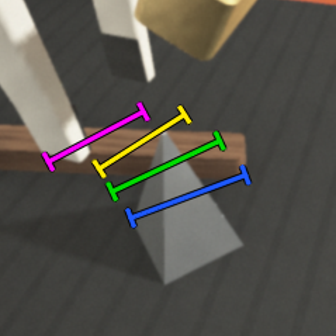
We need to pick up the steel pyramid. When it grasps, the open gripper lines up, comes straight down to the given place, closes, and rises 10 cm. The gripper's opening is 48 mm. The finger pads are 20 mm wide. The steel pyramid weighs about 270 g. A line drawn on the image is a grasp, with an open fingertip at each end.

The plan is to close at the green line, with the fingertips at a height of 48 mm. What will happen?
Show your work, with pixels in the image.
Open fingertips: [112, 191] and [219, 140]
Way in: clear.
The fingers overlap it by 17 mm from their tips.
Width at the pads: 11 mm
Once gripped, the pads press on it about 15° from head-on.
Weight: about 270 g
Center of mass: [181, 211], 0 mm horizontally from the middle of where it's gripped
The pads can hold that.
Answer: It's held firmly, and lifts cleanly.
